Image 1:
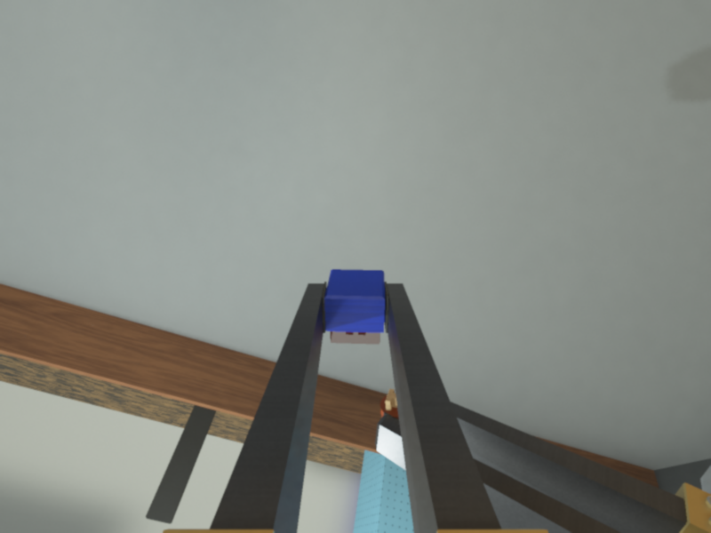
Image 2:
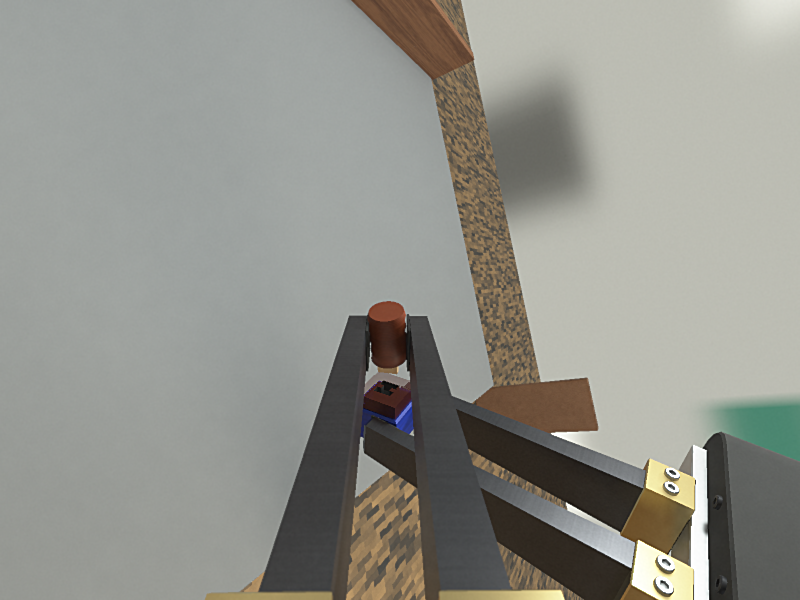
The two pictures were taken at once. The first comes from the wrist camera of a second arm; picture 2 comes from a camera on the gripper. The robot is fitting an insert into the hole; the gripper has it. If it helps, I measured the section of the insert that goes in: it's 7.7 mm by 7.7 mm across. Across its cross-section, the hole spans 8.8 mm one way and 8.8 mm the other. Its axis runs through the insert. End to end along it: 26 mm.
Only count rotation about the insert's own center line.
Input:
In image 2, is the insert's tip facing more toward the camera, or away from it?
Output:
Away

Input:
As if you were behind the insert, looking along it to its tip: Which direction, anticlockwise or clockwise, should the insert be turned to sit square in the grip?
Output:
Anticlockwise
